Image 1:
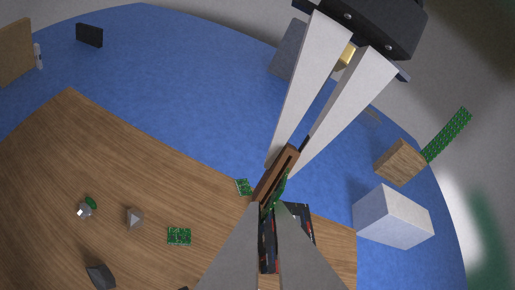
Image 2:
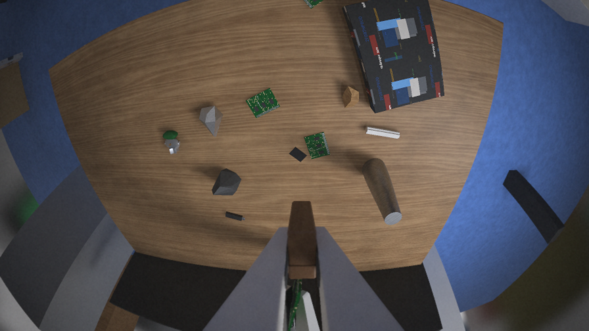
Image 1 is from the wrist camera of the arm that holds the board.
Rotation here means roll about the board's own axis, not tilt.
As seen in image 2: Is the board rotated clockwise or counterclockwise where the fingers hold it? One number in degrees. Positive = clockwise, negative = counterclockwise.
-30

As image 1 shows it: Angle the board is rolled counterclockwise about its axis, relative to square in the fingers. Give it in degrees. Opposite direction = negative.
-30

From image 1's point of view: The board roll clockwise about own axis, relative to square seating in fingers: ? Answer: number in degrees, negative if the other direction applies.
30

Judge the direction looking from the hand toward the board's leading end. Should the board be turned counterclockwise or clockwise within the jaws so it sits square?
counterclockwise
